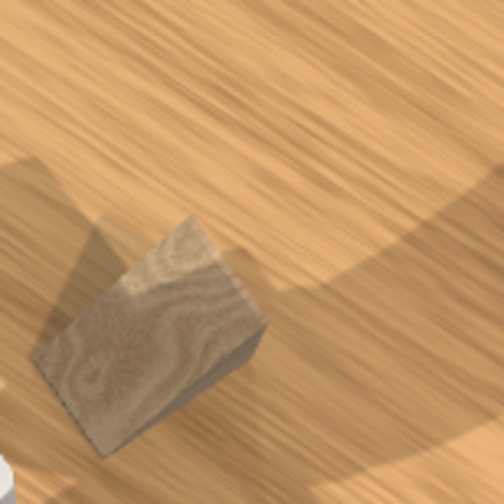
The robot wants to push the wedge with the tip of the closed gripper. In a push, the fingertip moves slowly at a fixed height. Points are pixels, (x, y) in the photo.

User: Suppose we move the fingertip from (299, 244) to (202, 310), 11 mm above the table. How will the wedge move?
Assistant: It slides along with almost no turn.

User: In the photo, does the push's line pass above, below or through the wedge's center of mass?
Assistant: Through it

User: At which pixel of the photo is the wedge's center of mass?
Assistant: (166, 332)

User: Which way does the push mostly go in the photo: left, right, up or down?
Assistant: left
